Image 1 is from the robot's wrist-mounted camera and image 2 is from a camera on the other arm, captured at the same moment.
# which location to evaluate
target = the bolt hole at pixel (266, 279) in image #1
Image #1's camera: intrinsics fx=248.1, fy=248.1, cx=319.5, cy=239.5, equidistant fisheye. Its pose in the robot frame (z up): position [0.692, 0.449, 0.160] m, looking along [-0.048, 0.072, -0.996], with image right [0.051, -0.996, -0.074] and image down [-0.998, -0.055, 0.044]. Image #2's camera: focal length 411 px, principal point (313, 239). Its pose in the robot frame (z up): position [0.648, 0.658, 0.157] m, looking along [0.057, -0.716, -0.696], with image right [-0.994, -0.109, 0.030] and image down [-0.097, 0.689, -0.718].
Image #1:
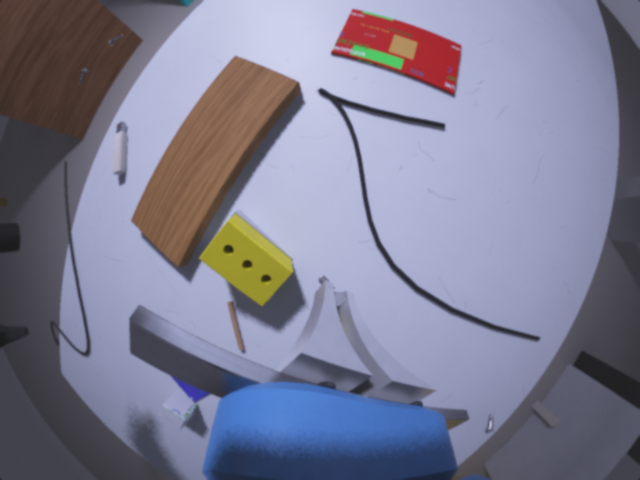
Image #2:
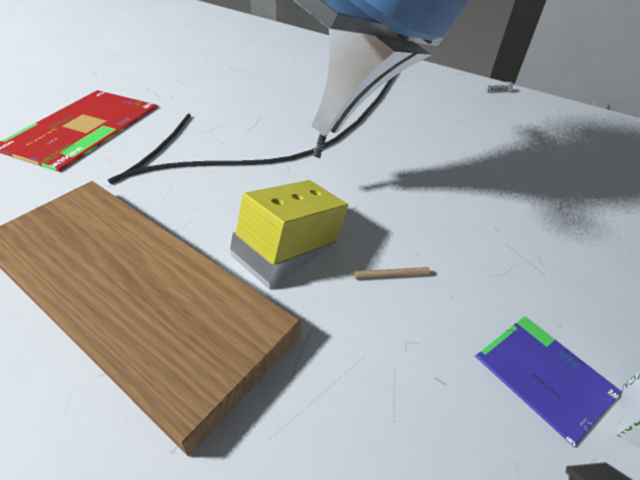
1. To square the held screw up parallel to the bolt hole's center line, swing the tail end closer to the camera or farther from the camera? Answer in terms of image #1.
Closer

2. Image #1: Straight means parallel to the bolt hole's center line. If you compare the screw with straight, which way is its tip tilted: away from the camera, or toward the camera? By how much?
Toward the camera, 2 degrees

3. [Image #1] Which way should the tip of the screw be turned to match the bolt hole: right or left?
Right

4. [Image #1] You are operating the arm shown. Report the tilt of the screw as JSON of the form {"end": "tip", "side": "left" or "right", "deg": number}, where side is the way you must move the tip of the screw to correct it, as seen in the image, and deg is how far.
{"end": "tip", "side": "right", "deg": 8}
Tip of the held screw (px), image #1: (322, 279)
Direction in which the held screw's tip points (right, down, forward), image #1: [-0.29, -0.27, 0.92]
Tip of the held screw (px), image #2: (316, 157)
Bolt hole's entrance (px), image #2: (315, 192)
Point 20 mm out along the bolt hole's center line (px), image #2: (325, 157)
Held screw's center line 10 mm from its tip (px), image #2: (321, 140)
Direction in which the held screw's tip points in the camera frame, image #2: [-0.27, 0.89, 0.37]
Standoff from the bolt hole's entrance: 7.9 mm
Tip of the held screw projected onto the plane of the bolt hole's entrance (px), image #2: (313, 169)
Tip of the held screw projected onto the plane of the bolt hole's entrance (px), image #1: (320, 274)
